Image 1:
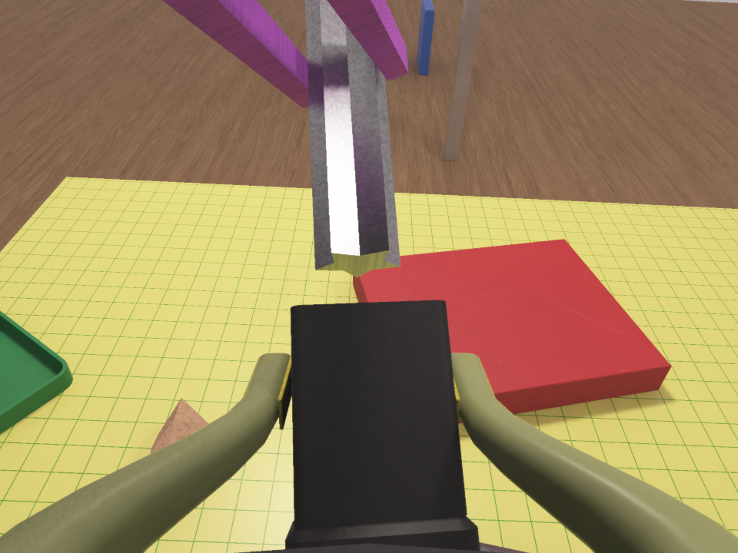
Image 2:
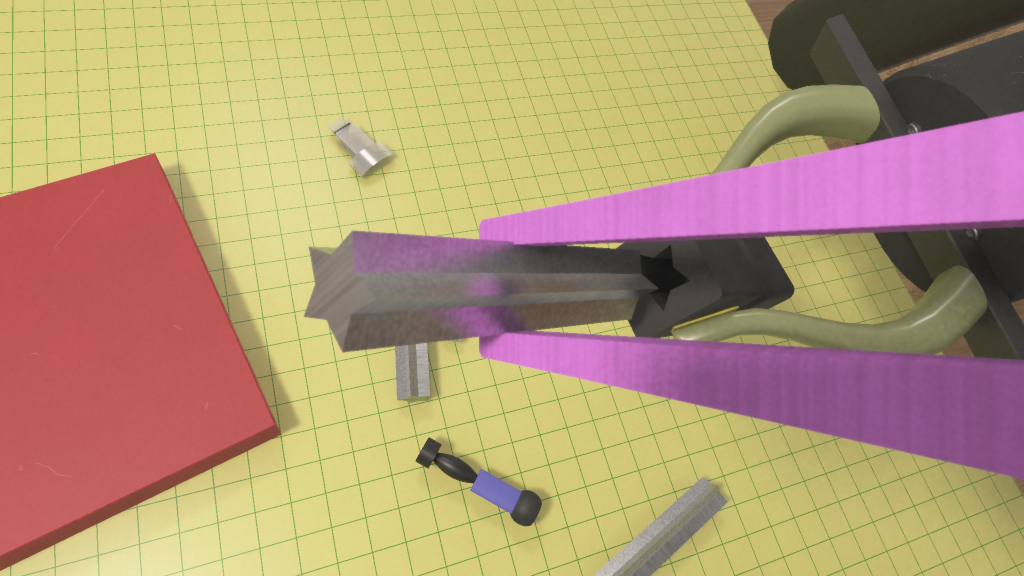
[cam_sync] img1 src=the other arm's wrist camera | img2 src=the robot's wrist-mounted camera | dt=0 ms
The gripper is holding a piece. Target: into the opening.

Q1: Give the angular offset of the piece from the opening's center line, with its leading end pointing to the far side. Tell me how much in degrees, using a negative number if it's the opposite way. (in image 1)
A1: 0

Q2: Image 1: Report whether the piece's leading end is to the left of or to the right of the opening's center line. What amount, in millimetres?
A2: left, 0.5 mm

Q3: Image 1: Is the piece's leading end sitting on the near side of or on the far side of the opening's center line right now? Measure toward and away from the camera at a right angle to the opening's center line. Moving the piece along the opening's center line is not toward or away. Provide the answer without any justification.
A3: far side

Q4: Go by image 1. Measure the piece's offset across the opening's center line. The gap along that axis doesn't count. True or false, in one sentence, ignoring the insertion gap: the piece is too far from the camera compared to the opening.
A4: True, it is too far from the camera.

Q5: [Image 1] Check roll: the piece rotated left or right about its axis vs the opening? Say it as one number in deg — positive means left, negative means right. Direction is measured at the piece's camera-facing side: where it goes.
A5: 1
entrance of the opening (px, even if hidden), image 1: (364,320)
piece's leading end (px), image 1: (358,264)
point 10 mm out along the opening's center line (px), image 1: (361,274)
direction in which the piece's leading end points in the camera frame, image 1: [0.06, 0.95, -0.29]
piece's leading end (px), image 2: (625,283)
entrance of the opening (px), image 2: (657,276)
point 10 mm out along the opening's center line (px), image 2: (641,276)
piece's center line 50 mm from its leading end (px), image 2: (512,285)
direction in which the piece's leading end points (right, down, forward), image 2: [0.62, 0.00, 0.78]
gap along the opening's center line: 13.4 mm
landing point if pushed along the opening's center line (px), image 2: (647,283)
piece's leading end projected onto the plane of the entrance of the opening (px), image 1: (362,324)
